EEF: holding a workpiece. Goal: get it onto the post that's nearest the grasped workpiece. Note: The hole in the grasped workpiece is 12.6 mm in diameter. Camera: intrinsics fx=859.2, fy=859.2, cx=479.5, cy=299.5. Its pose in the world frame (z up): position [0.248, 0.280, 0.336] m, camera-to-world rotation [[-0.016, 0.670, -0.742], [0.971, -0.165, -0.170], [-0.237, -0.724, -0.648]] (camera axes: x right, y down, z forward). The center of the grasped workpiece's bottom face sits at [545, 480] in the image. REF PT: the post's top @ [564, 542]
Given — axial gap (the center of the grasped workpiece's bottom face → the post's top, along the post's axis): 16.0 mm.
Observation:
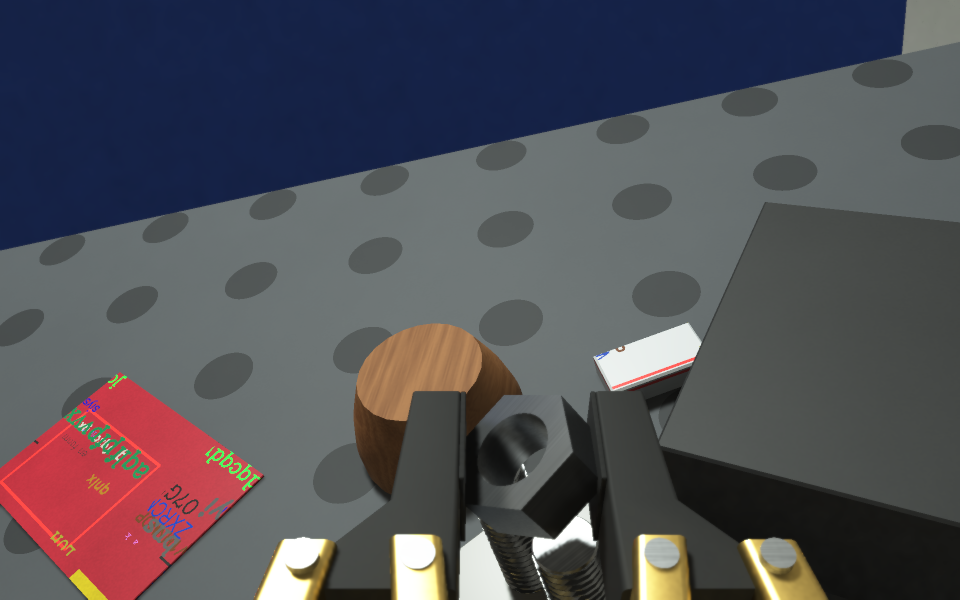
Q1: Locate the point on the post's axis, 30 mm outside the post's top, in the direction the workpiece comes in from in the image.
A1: [529, 432]

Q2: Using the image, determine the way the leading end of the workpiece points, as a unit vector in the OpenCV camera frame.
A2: [0.55, 0.60, 0.58]

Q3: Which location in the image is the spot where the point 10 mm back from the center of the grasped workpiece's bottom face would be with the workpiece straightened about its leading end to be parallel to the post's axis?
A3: [533, 441]

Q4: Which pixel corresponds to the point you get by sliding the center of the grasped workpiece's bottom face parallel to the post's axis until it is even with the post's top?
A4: [563, 535]

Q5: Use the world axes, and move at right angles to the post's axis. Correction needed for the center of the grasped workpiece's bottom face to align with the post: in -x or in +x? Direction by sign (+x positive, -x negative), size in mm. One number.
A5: 1.4

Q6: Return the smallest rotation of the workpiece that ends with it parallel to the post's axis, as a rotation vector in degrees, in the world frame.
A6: [-19, -2, 0]

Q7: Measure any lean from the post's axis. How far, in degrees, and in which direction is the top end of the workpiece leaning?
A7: 20° to the left

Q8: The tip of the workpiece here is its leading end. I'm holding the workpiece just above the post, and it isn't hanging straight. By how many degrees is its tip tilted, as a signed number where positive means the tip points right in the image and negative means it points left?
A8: 20°

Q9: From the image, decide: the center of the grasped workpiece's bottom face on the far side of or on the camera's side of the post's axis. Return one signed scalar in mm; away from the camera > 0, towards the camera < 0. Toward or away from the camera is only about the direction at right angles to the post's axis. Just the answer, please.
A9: 1.4

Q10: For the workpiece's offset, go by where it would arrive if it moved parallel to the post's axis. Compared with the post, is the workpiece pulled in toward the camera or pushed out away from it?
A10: Pushed out

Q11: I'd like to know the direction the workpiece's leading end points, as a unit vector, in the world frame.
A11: [-0.04, 0.33, -0.94]

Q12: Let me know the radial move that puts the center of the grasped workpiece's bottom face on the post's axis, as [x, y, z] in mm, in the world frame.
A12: [1.4, 0.1, 0.0]
